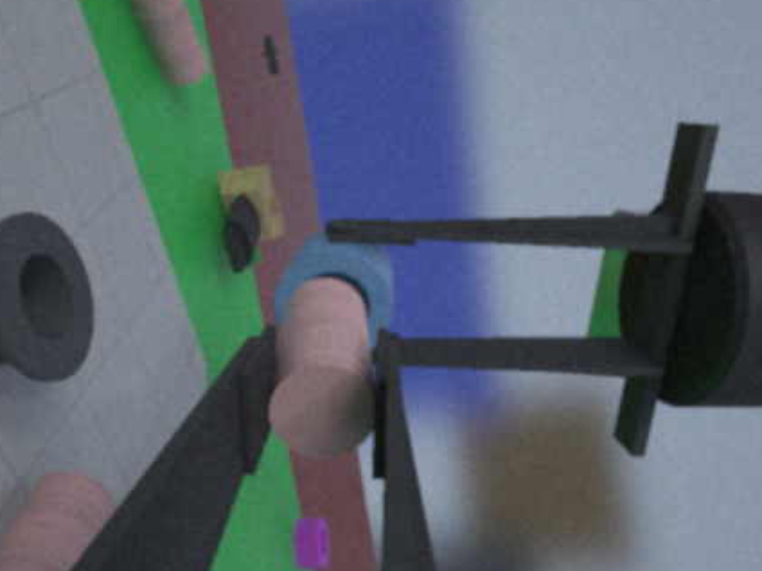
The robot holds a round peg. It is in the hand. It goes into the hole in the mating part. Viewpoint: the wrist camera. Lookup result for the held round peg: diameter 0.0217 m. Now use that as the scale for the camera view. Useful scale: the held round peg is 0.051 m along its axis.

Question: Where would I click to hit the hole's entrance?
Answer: (333, 307)
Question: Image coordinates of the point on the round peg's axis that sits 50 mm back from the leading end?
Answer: (323, 409)
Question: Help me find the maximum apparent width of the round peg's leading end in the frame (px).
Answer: 80 px
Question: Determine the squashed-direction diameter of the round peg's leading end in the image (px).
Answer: 73 px
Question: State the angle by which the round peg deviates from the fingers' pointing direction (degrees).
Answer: 7°
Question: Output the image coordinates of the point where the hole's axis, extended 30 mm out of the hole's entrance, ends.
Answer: (324, 340)
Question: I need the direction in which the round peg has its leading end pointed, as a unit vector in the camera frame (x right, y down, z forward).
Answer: [-0.08, -0.41, 0.91]
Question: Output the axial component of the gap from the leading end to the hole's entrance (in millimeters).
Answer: 26 mm
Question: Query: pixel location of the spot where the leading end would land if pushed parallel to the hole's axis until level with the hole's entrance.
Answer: (333, 290)
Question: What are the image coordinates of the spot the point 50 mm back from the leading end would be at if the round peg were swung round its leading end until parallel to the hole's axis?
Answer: (302, 392)
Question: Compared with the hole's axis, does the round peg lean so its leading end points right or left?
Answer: Left
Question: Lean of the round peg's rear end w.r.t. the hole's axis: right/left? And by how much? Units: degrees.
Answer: Right, 6°
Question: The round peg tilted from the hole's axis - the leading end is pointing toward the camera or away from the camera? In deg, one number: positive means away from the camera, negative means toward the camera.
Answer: -3
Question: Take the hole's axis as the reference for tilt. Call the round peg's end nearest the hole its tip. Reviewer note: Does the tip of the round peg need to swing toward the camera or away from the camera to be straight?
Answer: The tip needs to swing 3° away from the camera.
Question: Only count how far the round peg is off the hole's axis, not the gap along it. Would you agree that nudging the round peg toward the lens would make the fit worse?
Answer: Yes
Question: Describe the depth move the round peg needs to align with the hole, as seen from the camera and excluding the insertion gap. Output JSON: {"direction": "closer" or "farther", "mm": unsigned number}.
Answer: {"direction": "farther", "mm": 5}
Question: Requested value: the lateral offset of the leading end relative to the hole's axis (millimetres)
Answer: 6 mm
